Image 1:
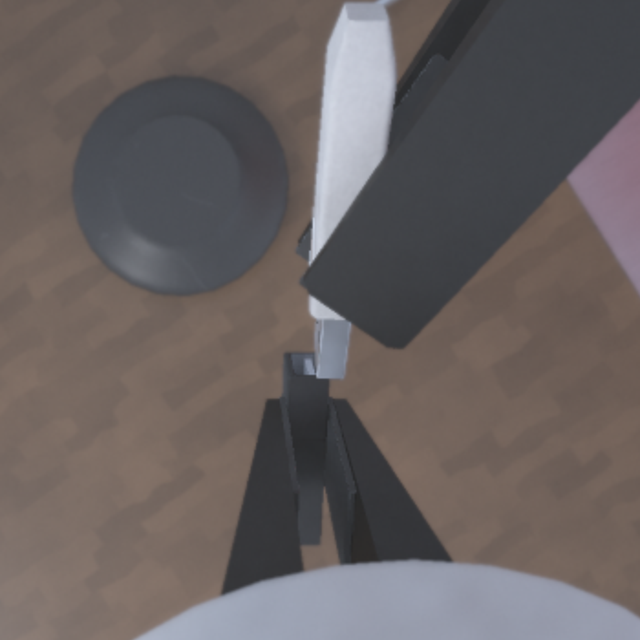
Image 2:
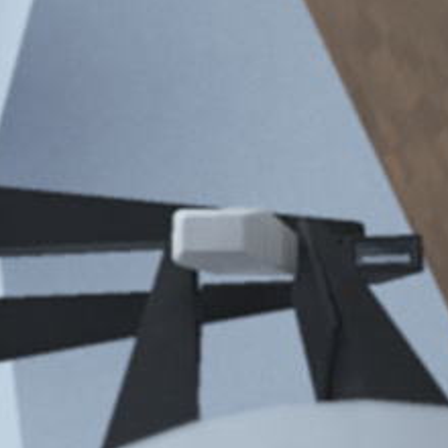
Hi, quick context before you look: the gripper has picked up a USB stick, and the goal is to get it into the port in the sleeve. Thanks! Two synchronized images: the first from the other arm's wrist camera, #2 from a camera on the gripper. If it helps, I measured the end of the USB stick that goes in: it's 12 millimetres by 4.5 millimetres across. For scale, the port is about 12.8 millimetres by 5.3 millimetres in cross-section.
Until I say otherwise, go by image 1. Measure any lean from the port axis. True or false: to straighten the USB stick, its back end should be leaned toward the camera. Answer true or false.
false
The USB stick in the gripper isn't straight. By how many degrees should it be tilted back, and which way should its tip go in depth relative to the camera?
15.2°, tip toward the camera
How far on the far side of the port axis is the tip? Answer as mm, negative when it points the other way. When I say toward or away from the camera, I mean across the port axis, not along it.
-25.7
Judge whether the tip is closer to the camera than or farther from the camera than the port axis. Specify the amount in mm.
closer, 25.7 mm
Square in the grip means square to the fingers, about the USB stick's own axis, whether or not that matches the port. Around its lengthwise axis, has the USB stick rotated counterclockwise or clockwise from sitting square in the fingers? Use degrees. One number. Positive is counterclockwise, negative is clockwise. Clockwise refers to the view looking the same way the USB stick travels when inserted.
0.2
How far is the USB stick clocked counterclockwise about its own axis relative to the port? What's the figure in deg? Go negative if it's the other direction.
-2.8
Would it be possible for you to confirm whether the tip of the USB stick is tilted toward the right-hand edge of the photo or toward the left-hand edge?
It is tilted toward the left-hand edge.
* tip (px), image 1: (328, 358)
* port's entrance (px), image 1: (305, 363)
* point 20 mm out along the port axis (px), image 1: (310, 265)
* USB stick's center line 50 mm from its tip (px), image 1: (362, 43)
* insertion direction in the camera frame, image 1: [0.00, 0.91, 0.42]
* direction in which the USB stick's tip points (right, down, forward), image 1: [-0.01, 0.77, 0.64]
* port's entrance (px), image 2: (386, 254)
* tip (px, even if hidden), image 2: (268, 259)
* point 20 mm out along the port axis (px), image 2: (412, 243)
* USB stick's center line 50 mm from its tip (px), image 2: (218, 235)
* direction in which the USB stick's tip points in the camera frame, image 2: [0.27, 0.09, 0.96]
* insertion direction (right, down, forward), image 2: [0.00, 0.11, 0.99]
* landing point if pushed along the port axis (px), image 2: (262, 264)
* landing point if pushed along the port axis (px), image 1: (325, 415)
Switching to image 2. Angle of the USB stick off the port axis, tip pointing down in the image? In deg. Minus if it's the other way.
-1.1
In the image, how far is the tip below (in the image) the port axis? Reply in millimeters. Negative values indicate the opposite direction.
2.1
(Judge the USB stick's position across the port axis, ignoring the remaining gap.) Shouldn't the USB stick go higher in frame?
Yes
